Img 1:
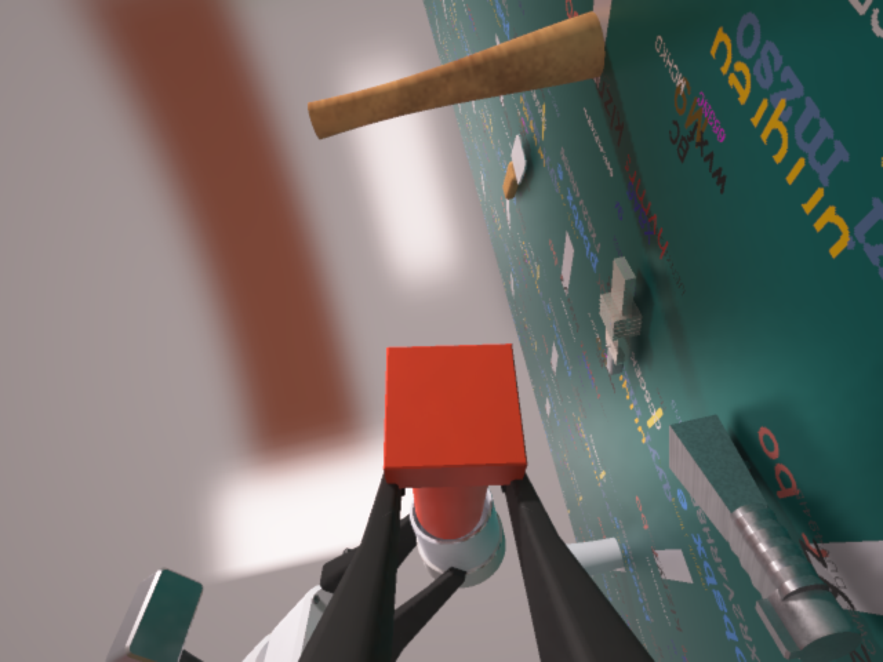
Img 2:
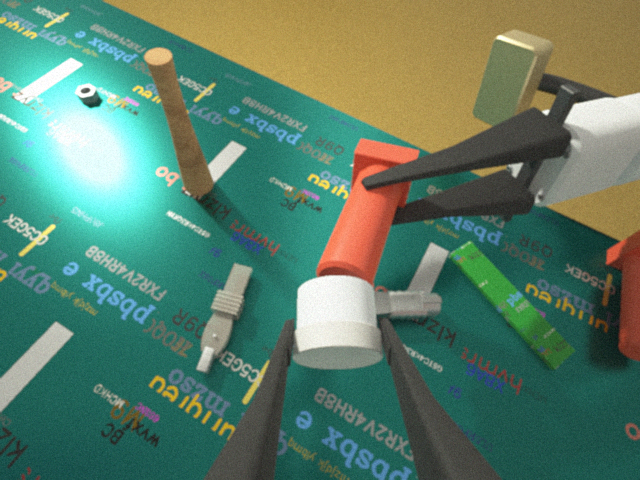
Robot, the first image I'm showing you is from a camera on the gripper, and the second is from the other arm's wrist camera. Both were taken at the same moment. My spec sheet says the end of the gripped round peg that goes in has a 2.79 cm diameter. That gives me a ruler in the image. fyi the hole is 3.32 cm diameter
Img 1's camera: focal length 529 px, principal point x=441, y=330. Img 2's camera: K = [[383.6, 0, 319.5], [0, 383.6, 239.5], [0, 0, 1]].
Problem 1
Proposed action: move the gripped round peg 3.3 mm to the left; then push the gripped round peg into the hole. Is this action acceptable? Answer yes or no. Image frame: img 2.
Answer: No. Swing the gripped round peg's rear end 19° to the left and 12° toward the viewer, pivoting on its leading end. Then make that move, and push it straight in.
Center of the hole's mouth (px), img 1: x=450, y=505
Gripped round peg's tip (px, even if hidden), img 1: x=449, y=505
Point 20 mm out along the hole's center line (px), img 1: x=441, y=475
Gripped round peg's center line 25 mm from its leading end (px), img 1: x=449, y=485
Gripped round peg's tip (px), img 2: x=342, y=283
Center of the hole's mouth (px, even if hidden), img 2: x=335, y=291
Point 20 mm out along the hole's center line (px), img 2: x=334, y=255
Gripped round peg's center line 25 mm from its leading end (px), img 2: x=356, y=246
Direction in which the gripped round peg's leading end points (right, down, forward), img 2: [-0.33, 0.70, -0.63]
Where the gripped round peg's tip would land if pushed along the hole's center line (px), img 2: x=342, y=291
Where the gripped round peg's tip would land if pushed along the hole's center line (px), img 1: x=451, y=511

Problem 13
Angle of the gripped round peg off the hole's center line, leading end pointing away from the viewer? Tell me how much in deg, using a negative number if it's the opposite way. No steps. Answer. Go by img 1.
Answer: +22

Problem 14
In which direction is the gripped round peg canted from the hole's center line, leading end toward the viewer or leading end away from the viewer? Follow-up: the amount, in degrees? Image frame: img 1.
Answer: 22° away
